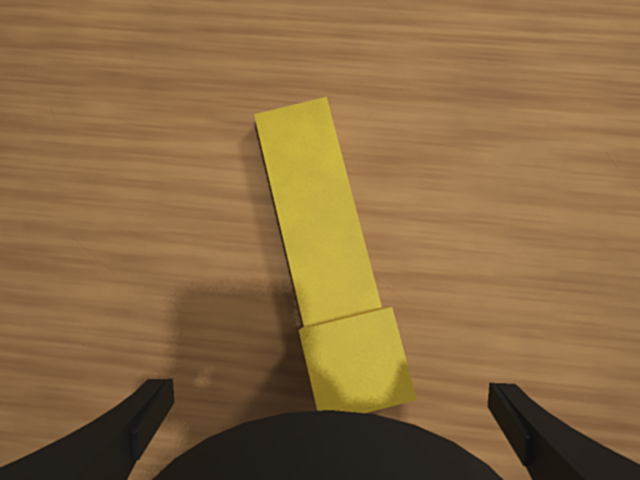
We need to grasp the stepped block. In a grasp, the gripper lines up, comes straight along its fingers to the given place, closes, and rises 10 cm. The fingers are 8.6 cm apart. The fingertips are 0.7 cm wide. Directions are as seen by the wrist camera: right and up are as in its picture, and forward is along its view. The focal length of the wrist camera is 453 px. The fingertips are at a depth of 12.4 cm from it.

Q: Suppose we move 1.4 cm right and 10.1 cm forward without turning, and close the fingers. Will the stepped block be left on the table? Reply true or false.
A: false
